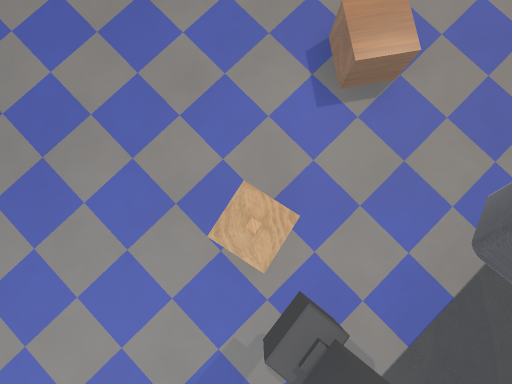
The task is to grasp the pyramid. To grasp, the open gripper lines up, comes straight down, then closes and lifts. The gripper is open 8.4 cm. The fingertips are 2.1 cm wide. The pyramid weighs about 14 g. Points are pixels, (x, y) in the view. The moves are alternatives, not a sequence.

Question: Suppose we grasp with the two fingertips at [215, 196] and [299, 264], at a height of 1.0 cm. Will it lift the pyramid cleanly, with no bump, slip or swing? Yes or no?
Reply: No

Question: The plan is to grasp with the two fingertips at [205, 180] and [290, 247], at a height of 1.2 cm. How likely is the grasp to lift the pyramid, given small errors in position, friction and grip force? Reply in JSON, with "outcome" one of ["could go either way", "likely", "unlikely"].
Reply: {"outcome": "unlikely"}
